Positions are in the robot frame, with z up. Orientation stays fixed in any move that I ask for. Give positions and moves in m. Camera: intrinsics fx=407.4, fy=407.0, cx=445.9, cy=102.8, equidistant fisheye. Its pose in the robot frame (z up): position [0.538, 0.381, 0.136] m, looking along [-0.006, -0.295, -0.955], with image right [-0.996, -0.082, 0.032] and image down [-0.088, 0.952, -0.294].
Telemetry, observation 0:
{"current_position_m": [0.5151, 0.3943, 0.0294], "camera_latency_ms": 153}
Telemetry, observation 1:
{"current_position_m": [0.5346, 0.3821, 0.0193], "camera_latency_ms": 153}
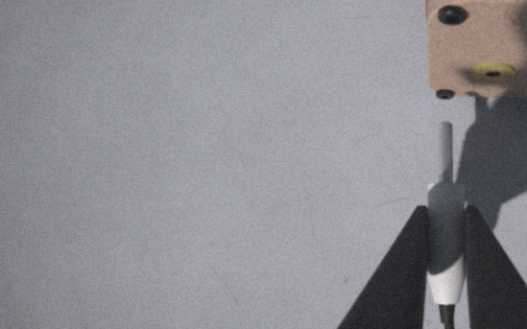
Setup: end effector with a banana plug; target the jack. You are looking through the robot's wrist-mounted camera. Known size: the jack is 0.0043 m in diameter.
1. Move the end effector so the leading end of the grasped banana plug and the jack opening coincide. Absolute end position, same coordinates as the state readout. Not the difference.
[0.5223, 0.3681, 0.0255]
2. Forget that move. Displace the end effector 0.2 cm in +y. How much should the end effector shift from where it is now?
[0.0000, 0.0020, 0.0000]
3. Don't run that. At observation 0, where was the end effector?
[0.5151, 0.3943, 0.0294]
